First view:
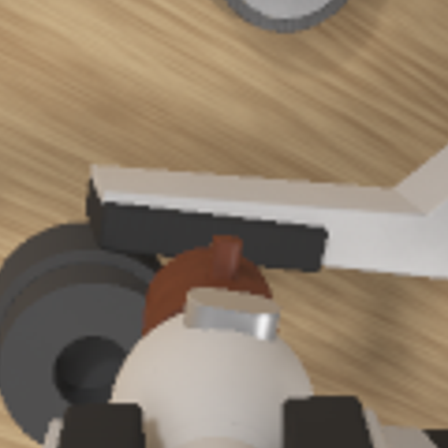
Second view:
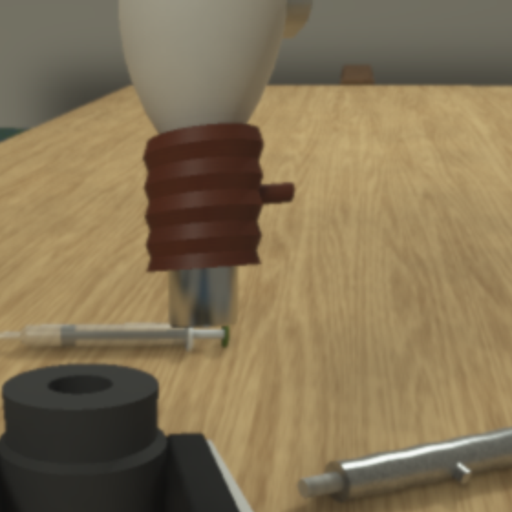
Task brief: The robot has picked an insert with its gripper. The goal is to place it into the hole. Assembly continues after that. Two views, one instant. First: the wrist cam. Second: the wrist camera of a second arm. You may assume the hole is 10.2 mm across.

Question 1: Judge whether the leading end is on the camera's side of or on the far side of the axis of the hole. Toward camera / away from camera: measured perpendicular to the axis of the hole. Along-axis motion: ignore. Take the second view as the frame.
camera's side
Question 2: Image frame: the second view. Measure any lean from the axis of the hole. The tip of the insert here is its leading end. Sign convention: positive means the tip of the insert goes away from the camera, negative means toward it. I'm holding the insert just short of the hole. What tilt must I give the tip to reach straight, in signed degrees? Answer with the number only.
7
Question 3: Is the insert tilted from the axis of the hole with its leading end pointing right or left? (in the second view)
right
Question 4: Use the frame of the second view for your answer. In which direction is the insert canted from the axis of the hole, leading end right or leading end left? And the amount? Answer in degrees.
right, 3°
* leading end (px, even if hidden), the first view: [208, 288]
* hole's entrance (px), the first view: [92, 373]
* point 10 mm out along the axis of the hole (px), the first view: [98, 404]
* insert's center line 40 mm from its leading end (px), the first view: [213, 436]
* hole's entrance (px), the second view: [79, 383]
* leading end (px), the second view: [202, 325]
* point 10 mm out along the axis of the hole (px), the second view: [78, 319]
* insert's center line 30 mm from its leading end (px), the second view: [202, 66]
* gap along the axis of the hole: 10.8 mm
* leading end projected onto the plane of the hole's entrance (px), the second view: [198, 402]
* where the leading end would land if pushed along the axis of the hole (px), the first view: [195, 261]
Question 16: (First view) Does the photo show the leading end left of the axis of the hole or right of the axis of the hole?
right
